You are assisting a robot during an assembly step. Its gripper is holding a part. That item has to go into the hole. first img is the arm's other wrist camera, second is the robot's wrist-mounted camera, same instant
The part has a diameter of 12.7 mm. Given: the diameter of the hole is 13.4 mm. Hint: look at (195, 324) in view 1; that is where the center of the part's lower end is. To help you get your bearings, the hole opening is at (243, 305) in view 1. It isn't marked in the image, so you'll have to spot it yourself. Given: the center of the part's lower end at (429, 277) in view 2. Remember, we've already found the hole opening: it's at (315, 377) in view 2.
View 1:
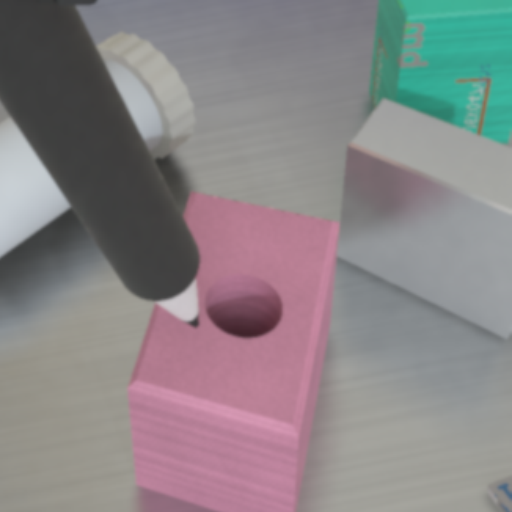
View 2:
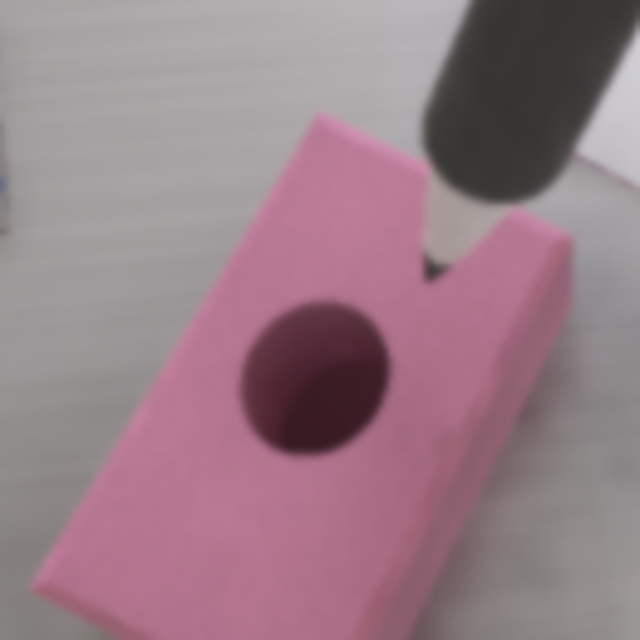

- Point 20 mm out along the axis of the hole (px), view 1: (244, 231)
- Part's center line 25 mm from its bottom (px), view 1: (160, 265)
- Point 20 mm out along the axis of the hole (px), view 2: (289, 335)
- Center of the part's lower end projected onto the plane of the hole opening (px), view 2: (433, 292)
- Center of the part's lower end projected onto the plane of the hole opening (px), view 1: (196, 347)
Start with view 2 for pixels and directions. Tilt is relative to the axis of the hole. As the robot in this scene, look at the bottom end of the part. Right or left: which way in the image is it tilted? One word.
left
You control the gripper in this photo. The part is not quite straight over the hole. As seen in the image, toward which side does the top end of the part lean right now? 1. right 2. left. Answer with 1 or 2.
1
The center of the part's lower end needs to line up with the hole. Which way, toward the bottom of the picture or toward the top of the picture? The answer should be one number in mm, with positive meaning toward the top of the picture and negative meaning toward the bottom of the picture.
-8
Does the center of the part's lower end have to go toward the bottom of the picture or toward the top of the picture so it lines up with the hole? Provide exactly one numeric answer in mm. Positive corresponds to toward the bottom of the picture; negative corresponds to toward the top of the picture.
8
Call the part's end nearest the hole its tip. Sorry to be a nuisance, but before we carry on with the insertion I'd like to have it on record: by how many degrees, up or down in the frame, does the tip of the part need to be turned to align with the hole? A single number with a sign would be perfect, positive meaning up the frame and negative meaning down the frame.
+13°
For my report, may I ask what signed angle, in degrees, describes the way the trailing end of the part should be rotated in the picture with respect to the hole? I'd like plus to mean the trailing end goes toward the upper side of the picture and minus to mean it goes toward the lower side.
-13°
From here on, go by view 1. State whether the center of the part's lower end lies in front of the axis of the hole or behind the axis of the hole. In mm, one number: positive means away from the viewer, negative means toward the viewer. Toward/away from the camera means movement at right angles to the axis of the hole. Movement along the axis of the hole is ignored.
-9
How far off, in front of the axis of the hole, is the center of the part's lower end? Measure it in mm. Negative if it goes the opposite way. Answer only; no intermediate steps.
9
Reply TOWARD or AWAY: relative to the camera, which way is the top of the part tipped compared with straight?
TOWARD
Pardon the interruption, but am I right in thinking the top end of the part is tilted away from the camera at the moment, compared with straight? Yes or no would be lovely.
No
